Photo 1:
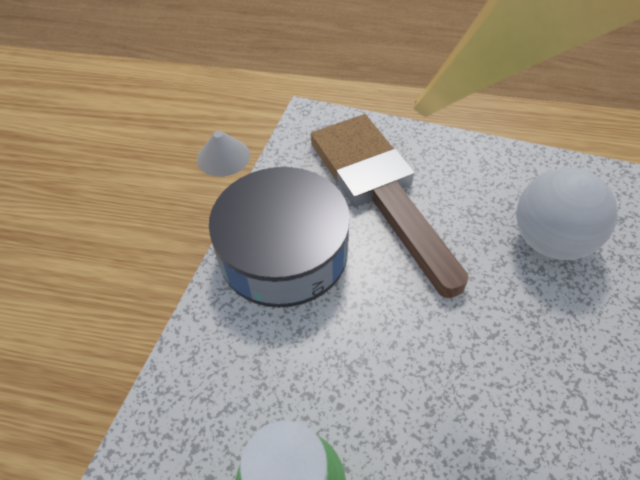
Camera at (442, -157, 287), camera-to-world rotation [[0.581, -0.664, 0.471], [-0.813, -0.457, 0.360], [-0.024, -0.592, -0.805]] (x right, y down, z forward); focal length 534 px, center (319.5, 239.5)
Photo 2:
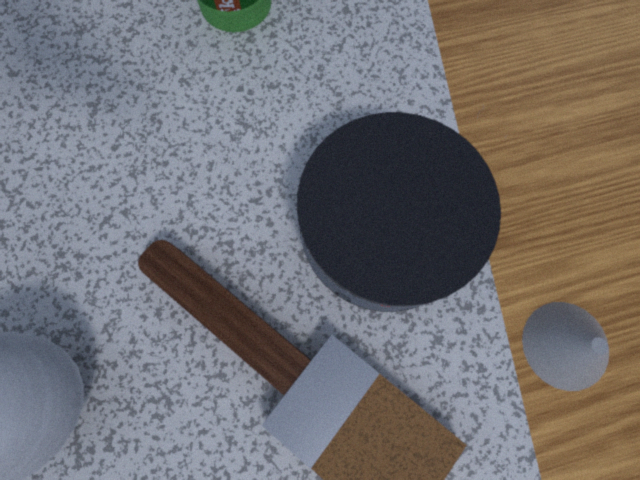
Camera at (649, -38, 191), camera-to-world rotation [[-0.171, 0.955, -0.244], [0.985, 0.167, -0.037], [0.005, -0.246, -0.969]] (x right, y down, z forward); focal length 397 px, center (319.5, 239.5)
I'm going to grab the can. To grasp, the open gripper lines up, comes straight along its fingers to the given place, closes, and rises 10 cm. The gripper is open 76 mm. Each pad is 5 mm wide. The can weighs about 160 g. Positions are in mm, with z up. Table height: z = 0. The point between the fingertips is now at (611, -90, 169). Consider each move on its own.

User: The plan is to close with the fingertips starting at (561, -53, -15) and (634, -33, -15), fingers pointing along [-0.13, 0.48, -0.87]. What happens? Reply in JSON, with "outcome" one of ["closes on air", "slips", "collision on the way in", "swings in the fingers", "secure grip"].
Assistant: {"outcome": "collision on the way in"}

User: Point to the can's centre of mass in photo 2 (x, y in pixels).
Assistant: (391, 215)

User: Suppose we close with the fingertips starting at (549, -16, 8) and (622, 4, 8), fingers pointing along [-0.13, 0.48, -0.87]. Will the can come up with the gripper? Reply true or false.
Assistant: false
